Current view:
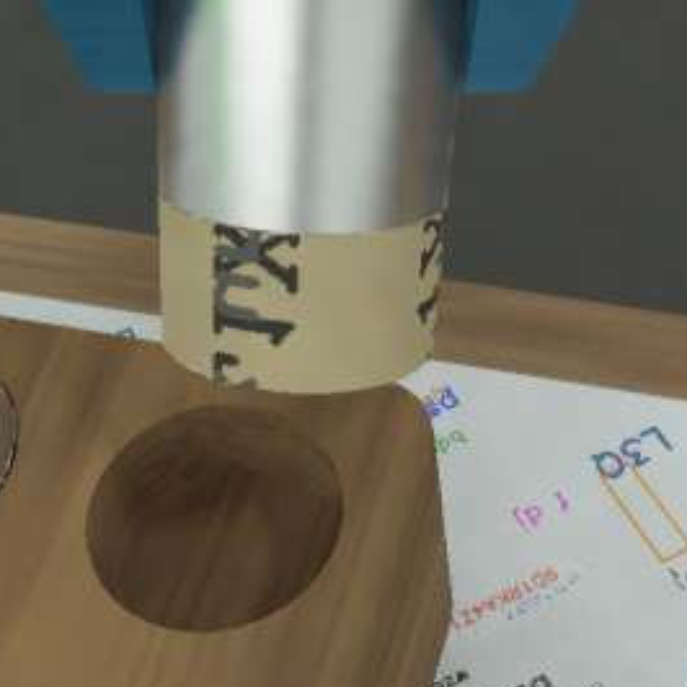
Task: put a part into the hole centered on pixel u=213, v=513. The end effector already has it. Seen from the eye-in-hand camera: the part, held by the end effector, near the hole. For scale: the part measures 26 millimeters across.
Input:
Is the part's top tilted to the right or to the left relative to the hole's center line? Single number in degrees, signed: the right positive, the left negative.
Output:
18
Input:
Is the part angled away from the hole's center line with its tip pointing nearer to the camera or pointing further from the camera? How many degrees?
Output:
nearer, 28 deg
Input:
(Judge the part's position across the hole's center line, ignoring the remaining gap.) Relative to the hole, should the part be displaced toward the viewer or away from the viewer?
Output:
Toward the viewer
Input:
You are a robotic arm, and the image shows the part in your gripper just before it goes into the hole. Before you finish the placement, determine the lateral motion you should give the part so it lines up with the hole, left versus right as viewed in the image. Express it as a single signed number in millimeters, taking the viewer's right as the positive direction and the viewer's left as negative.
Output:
-13 mm
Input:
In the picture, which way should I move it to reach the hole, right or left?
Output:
left
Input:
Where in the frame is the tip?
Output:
[297, 341]
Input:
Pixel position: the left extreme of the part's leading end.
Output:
[162, 345]
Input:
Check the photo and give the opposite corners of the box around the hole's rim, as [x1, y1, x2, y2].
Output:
[85, 404, 343, 631]
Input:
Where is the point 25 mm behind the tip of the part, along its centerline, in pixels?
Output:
[308, 63]
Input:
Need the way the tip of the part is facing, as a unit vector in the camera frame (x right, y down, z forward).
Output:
[-0.04, 0.83, 0.56]
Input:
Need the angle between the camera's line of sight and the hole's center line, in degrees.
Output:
33 deg
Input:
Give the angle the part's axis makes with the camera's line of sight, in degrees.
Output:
69 deg
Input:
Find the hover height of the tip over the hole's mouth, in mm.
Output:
11 mm
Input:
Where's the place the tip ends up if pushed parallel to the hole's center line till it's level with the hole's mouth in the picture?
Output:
[314, 409]
